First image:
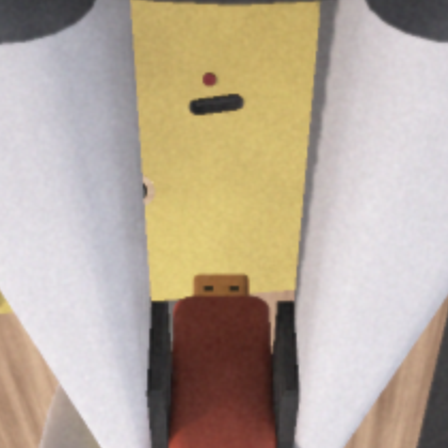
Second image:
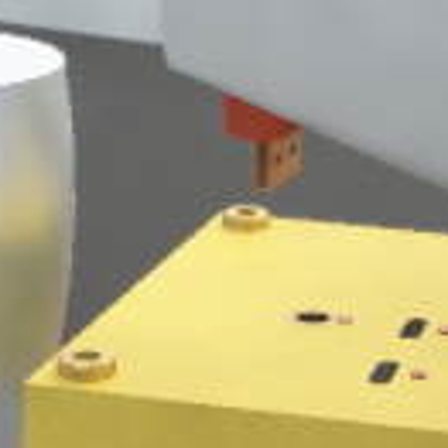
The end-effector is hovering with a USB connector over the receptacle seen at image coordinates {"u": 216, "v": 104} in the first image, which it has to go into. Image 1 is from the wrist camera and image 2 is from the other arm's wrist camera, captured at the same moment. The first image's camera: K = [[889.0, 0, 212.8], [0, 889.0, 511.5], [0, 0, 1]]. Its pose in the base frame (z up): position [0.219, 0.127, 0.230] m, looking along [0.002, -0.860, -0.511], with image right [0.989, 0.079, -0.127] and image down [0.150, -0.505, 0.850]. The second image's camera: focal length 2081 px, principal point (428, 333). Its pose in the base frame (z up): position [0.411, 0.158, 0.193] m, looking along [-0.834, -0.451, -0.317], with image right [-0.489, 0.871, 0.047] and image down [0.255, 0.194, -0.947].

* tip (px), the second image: (276, 179)
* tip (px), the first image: (221, 279)
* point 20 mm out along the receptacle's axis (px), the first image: (197, 194)

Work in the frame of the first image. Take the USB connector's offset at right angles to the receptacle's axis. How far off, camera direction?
12 mm too far from the camera.

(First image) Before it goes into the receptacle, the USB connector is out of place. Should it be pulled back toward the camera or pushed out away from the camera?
Pulled back
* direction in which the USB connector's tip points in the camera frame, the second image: [-0.01, 0.90, 0.43]
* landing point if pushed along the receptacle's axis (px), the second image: (271, 361)
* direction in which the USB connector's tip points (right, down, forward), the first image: [0.00, -0.85, 0.53]
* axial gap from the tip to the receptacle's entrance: 22 mm
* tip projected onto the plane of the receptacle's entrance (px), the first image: (238, 180)
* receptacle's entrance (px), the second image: (383, 372)

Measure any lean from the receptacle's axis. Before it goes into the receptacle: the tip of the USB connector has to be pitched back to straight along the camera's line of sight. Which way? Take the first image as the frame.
Toward the lens

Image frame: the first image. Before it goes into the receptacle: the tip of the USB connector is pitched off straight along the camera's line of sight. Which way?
Away from the lens

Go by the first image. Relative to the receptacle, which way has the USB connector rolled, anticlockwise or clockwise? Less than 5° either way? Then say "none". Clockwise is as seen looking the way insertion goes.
clockwise

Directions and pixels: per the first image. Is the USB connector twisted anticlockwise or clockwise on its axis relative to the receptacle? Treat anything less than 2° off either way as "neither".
clockwise
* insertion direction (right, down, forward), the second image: [-0.05, 0.95, 0.32]
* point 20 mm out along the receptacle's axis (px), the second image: (390, 208)

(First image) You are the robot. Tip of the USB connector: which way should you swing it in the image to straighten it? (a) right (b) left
a

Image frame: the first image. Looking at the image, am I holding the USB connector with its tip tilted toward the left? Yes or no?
Yes

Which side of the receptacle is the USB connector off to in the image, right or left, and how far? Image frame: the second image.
Left, 13 mm
